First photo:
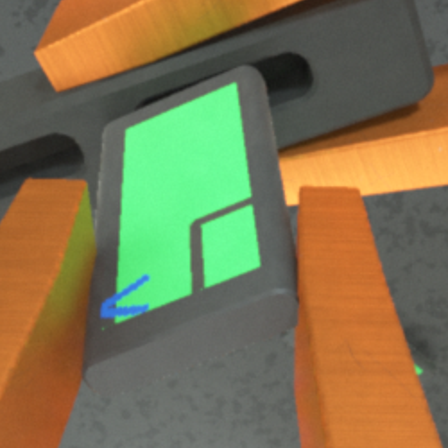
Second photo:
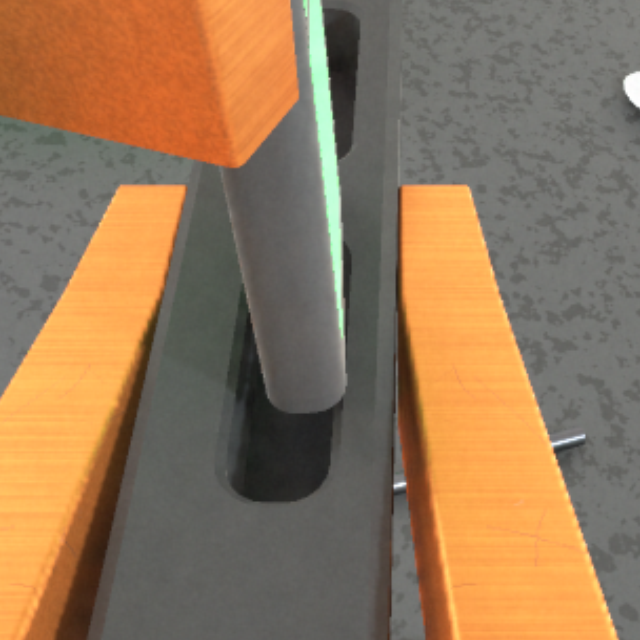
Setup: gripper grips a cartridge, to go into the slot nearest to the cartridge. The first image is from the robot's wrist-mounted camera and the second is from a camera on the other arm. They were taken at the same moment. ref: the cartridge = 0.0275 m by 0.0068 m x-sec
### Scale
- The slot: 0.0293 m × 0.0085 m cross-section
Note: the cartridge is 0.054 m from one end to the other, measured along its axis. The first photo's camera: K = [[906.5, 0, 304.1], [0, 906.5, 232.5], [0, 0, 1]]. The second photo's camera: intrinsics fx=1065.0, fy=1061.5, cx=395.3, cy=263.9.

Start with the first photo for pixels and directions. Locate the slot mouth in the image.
(225, 100)
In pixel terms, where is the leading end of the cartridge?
(184, 109)
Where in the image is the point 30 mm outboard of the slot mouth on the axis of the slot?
(230, 208)
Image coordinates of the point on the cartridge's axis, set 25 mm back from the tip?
(187, 200)
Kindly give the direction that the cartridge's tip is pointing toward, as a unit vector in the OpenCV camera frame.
[-0.12, -0.61, 0.78]
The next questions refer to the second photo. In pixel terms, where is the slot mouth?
(288, 351)
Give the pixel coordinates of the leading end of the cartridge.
(306, 291)
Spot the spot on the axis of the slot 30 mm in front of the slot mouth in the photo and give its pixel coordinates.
(255, 73)
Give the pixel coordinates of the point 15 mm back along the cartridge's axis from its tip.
(289, 171)
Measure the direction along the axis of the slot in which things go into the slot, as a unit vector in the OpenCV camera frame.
[0.00, 0.69, 0.73]
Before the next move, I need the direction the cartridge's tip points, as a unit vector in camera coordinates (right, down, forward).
[0.03, 0.67, 0.74]
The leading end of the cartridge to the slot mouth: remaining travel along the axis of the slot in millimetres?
0 mm
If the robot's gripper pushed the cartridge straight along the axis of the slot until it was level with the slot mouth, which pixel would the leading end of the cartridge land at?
(307, 294)
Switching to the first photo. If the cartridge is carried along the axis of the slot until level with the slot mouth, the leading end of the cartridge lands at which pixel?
(184, 108)
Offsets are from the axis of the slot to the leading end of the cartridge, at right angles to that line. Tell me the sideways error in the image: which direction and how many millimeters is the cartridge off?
Left, 7 mm
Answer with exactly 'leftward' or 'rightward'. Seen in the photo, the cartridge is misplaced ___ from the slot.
leftward
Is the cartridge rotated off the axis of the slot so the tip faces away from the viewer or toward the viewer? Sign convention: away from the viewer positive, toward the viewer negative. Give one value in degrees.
-1.1
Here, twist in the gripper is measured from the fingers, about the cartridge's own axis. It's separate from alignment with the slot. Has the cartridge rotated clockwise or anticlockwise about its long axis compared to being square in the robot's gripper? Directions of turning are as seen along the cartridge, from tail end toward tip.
anticlockwise
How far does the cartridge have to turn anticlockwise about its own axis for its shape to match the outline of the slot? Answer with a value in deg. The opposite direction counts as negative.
-4.0
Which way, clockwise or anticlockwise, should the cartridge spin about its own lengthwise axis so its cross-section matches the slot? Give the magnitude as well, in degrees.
4.0° clockwise
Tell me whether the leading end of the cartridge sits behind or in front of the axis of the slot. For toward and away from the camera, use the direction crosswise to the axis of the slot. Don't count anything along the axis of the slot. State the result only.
behind
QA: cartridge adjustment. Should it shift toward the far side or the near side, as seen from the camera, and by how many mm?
Near side, 1 mm
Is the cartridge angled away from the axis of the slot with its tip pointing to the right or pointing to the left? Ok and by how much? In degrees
1.8° left
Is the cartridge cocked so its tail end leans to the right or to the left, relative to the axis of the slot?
right
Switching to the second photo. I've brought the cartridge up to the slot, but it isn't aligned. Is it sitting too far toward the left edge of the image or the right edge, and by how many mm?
The right edge, 2 mm
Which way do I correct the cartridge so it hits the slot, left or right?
left
